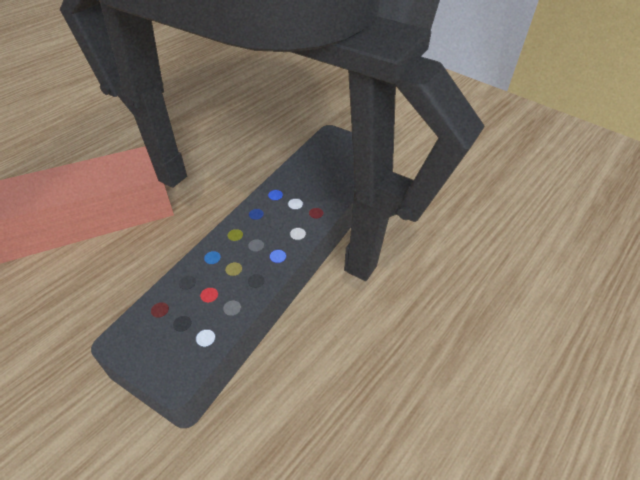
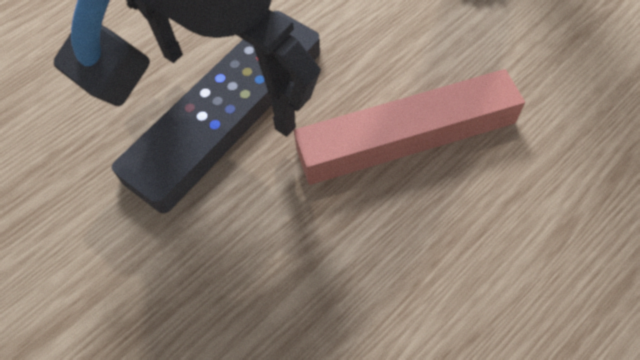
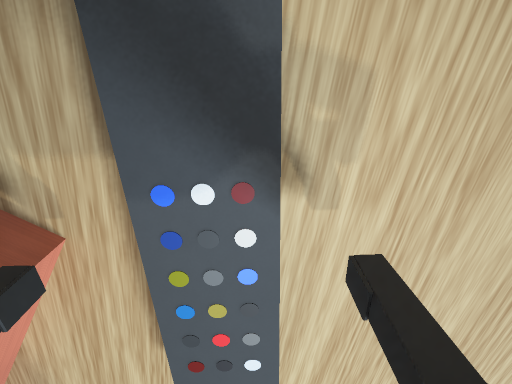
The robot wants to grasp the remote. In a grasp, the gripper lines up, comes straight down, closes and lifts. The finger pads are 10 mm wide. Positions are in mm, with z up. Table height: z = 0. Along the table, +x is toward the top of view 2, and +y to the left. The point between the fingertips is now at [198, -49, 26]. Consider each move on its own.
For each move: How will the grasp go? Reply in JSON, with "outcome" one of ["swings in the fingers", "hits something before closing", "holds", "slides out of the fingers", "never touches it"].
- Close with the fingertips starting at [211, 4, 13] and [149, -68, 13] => {"outcome": "holds"}
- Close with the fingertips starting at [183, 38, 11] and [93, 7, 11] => {"outcome": "slides out of the fingers"}
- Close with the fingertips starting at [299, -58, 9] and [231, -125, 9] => {"outcome": "holds"}
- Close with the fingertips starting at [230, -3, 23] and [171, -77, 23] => {"outcome": "never touches it"}
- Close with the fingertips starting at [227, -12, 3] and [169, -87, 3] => {"outcome": "hits something before closing"}
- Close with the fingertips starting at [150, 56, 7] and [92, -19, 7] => {"outcome": "never touches it"}
